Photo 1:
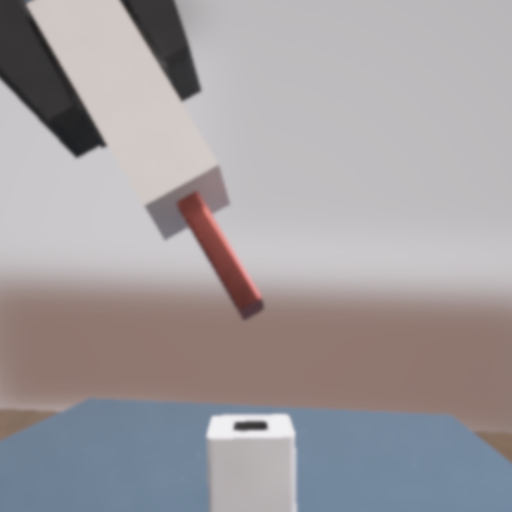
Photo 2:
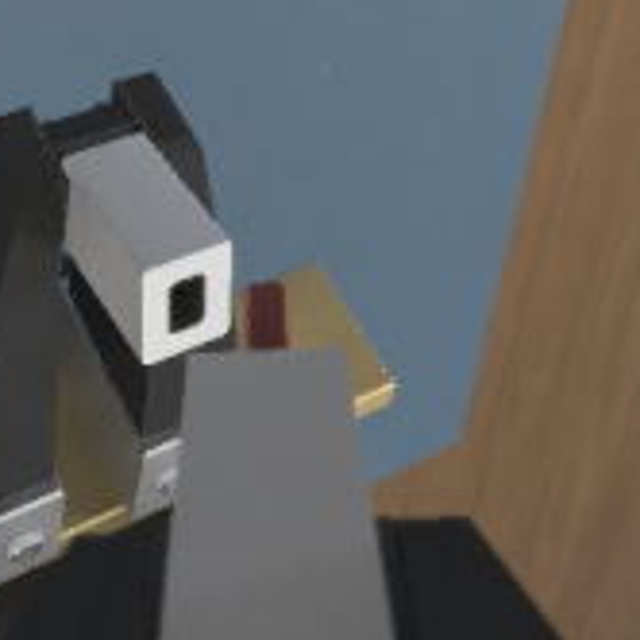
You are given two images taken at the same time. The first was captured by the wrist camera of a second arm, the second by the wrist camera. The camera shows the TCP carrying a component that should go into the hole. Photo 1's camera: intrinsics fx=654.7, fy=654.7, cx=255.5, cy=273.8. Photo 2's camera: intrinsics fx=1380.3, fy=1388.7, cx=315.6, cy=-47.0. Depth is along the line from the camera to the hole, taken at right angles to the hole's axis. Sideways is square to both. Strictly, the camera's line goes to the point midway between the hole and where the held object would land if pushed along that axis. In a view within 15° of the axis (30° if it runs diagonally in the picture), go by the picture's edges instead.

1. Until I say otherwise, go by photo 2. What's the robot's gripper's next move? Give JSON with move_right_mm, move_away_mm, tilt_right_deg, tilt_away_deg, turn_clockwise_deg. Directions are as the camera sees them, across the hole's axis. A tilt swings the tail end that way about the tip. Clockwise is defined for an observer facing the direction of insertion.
{"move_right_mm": -4.8, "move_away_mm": 8.2, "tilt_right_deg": 17, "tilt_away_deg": 30, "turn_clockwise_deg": -1}

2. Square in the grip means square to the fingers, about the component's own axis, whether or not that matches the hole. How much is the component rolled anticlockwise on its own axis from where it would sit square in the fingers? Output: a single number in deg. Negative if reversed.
0.0

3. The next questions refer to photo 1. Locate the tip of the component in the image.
[252, 310]

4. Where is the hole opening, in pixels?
[250, 425]

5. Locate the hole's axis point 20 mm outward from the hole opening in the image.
[248, 244]

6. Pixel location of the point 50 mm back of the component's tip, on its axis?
[86, 30]

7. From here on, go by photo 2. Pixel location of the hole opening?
[186, 304]

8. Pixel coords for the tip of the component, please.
[265, 313]

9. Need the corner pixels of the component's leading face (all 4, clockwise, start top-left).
[243, 281], [284, 279], [286, 345], [245, 346]

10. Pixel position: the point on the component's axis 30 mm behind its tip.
[273, 557]

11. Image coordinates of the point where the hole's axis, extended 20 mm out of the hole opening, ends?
[302, 463]

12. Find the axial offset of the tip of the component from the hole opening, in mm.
12 mm

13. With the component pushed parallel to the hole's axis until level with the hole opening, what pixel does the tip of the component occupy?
[193, 221]

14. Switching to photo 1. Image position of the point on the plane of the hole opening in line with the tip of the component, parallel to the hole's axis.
[254, 410]
